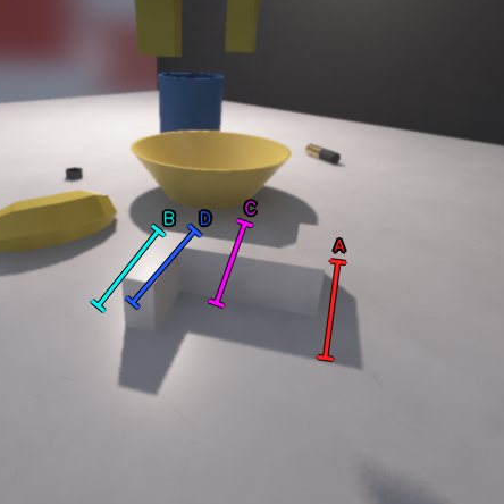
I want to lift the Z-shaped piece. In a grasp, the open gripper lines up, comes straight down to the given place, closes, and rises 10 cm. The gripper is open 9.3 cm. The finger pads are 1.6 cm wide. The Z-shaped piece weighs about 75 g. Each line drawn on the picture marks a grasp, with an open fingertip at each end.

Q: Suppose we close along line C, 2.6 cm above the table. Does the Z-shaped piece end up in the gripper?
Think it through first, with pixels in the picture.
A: Open fingertips: (216, 303) and (244, 223)
Way in: clear.
The fingers overlap it by 0.4 cm from their tips.
Width at the pads: 1.6 cm
Once gripped, the pads press on it head-on.
Weight: about 75 g
Center of mass: (235, 271), 0.2 cm horizontally from the middle of where it's gripped
The pads can hold that.
Answer: Yes
